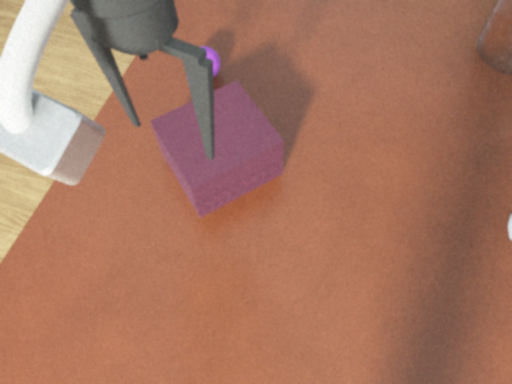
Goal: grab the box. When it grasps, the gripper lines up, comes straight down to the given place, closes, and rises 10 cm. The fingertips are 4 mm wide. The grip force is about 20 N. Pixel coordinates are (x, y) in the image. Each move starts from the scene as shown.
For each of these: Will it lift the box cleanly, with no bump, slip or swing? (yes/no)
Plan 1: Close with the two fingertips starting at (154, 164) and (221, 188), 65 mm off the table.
no
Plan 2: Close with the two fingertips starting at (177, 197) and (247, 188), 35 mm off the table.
no
